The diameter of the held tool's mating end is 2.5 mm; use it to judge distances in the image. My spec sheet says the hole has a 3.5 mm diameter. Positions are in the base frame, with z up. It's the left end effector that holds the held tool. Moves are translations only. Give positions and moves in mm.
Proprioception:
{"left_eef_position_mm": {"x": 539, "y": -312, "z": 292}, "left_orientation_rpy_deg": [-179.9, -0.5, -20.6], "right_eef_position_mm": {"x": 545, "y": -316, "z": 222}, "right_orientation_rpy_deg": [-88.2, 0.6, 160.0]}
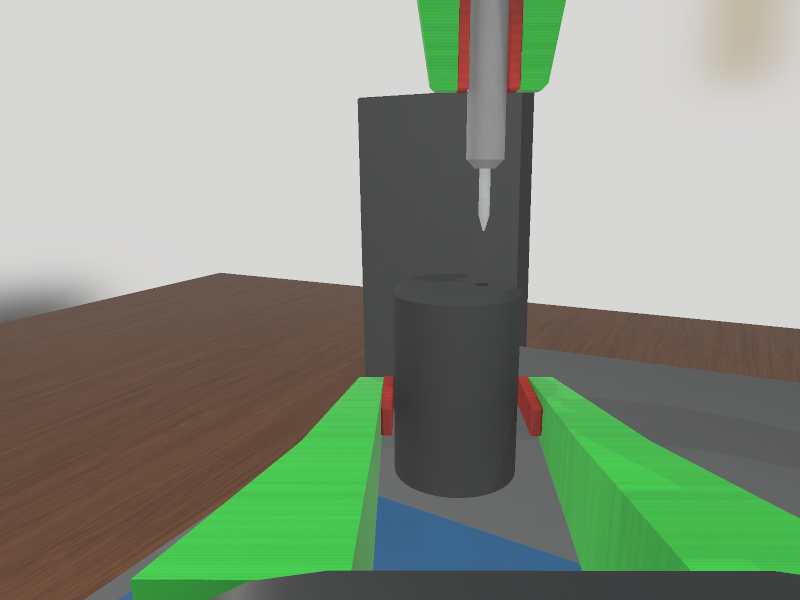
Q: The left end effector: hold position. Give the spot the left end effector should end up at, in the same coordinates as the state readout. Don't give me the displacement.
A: {"x": 539, "y": -312, "z": 292}
